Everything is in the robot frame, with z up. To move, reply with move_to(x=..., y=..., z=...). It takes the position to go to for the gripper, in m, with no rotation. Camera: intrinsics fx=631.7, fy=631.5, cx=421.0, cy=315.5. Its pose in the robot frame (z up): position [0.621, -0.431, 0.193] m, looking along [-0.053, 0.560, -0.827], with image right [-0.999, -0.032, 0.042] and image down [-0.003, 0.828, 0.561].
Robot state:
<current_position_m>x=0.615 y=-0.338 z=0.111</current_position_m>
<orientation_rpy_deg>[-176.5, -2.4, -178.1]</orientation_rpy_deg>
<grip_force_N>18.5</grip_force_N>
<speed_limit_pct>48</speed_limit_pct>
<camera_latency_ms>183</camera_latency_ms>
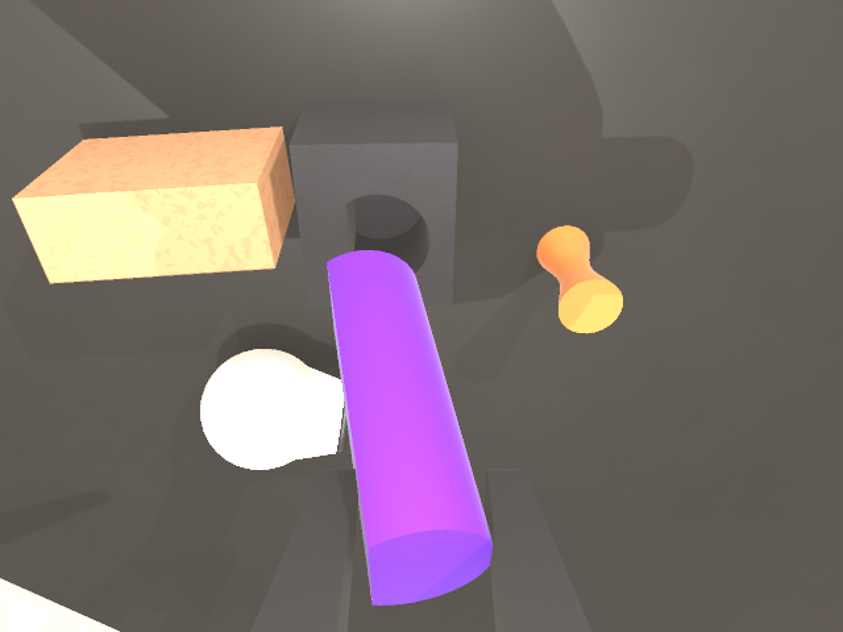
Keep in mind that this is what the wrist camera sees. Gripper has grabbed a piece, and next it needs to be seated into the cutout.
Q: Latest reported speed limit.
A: 48%
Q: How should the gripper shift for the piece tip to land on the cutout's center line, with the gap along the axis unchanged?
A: move_to(x=0.611, y=-0.342, z=0.111)
